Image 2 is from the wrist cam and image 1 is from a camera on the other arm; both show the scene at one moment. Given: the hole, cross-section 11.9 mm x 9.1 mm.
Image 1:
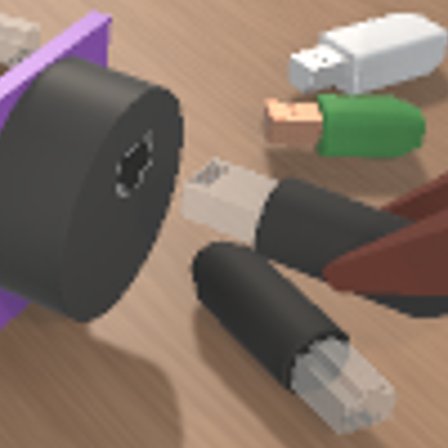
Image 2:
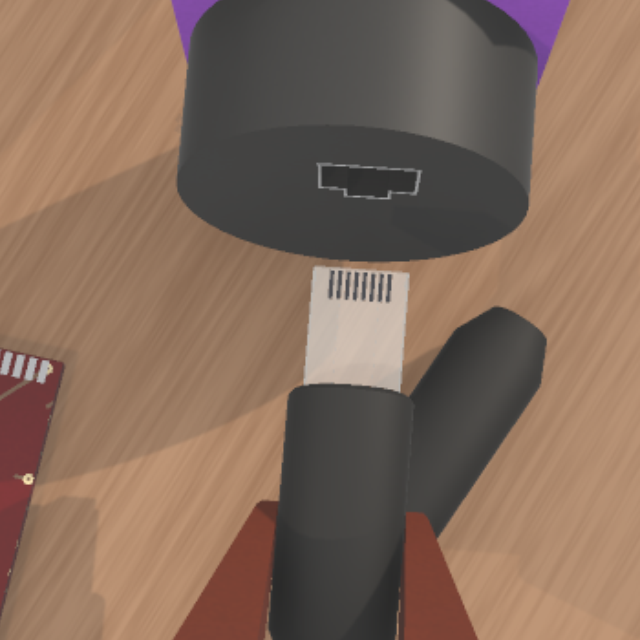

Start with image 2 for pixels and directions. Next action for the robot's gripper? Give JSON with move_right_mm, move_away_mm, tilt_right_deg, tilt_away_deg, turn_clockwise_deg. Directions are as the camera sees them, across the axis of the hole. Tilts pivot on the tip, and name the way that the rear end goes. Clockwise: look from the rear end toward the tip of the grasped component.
{"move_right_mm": 0.0, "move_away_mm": 0.0, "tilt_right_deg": 0, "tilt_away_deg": 0, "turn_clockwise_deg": 0}
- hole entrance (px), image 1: (134, 162)
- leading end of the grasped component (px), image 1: (196, 185)
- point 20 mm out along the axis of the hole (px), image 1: (233, 199)
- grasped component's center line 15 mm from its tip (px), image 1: (272, 215)
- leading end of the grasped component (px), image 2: (360, 276)
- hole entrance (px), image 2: (368, 179)
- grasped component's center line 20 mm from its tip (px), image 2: (347, 436)
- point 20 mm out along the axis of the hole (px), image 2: (356, 335)
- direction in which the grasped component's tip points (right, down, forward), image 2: [0.08, -0.99, 0.09]
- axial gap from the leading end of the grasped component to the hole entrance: 12.5 mm
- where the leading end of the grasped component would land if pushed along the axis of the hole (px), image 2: (368, 179)
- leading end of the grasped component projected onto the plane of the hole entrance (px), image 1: (134, 162)
